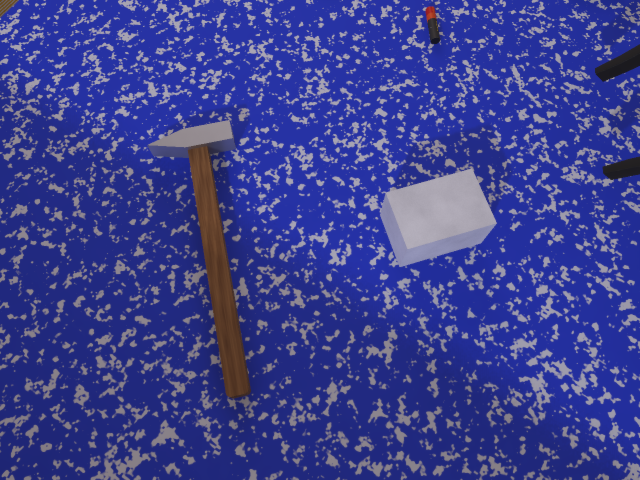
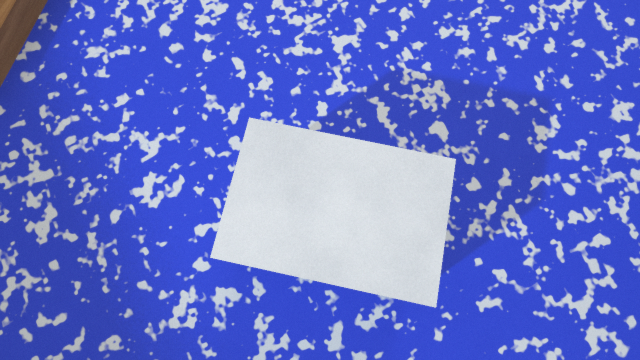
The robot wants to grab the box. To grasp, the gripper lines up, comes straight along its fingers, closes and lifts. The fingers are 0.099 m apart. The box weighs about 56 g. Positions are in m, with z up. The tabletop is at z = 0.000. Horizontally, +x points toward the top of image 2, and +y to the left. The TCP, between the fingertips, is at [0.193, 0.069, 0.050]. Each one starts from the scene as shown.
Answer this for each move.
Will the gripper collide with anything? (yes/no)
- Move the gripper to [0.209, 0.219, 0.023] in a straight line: yes
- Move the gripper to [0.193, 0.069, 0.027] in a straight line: no
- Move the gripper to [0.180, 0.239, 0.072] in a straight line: no
